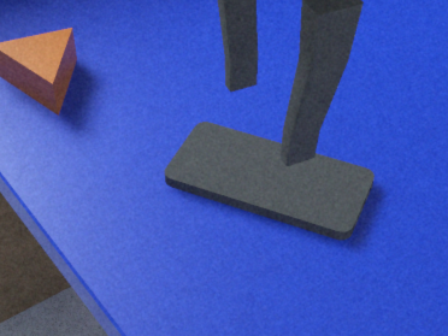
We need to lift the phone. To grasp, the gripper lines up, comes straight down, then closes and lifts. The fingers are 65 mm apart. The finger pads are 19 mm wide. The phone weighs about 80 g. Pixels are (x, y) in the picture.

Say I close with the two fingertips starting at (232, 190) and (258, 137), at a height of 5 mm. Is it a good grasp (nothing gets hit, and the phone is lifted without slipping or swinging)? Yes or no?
No
